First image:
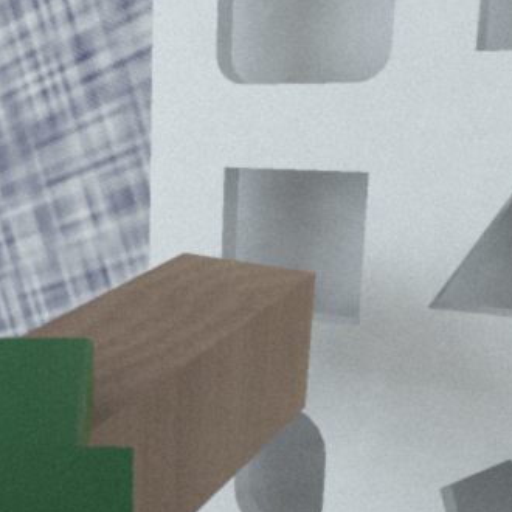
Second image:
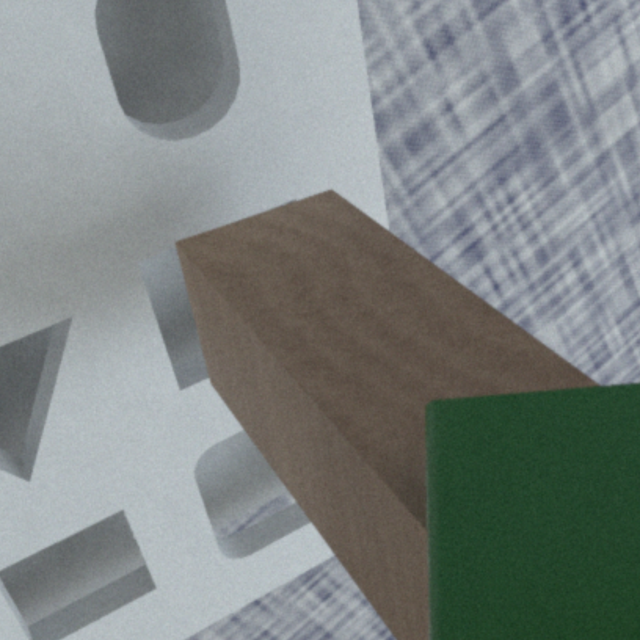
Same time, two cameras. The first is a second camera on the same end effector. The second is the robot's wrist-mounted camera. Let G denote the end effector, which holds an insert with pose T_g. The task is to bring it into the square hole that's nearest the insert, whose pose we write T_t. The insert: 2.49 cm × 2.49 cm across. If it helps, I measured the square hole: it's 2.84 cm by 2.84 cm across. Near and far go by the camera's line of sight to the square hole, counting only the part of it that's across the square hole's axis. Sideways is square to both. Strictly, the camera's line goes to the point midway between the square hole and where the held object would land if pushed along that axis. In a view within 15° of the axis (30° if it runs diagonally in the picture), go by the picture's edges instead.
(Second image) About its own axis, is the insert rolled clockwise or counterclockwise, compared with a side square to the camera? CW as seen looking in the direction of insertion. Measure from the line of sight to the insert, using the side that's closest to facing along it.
Clockwise

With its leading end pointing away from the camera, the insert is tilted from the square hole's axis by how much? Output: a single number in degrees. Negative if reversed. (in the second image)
+6

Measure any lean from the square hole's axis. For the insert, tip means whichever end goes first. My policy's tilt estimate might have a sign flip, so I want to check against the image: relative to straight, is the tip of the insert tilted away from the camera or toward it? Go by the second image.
The tip is tilted away from the camera.

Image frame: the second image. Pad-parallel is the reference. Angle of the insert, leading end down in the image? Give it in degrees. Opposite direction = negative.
0

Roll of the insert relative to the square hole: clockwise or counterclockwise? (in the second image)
Clockwise

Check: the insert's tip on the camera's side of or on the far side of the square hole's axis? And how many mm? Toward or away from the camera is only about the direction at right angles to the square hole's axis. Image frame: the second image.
Camera's side, 12 mm

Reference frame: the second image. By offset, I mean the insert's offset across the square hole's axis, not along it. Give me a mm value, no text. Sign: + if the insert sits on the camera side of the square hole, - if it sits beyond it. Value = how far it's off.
12
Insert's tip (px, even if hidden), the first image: [246, 326]
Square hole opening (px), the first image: [289, 244]
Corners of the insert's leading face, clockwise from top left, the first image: [192, 258], [311, 276], [301, 396], [189, 371]
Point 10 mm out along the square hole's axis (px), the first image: [268, 251]
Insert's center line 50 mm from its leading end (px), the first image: [99, 431]
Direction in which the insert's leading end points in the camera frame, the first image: [0.57, -0.31, 0.76]
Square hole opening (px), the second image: [237, 296]
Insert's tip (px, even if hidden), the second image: [267, 284]
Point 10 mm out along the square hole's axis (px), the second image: [260, 326]
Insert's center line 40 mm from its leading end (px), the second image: [396, 414]
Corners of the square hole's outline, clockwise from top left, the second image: [137, 262], [296, 198], [322, 325], [180, 391]
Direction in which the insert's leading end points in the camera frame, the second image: [-0.50, -0.37, 0.78]
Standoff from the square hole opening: 17 mm
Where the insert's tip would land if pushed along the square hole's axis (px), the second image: [225, 234]
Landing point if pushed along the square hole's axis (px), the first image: [283, 310]

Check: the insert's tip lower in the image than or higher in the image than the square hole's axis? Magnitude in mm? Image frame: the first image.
Lower, 11 mm

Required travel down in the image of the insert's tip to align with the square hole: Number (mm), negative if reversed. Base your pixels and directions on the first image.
-11
